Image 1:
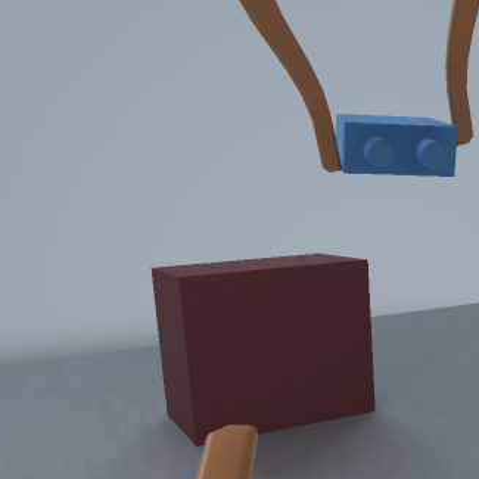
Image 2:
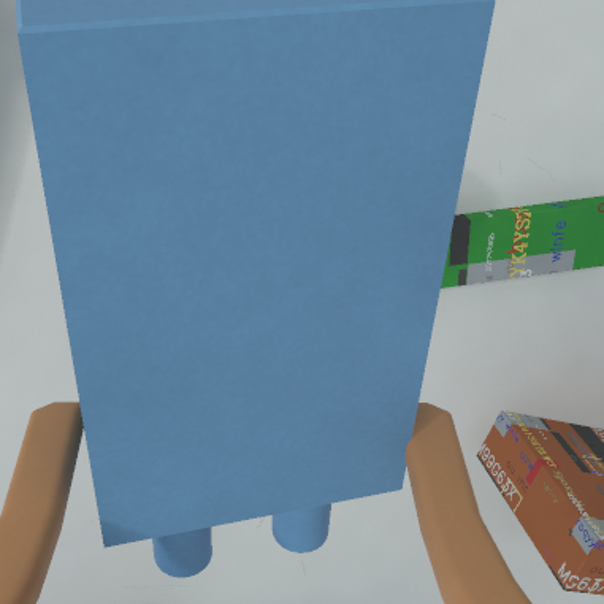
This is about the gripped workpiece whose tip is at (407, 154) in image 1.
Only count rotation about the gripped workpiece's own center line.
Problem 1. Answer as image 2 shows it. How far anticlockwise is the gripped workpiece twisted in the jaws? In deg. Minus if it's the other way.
+13.6

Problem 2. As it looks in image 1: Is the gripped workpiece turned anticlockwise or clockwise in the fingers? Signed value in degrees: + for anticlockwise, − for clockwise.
-13.6

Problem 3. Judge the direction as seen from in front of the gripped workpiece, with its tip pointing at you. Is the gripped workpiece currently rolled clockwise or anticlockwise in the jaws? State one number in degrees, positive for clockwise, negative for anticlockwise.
+13.6

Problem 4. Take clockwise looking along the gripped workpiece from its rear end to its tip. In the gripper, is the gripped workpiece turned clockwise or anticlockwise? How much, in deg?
anticlockwise, 13.6°
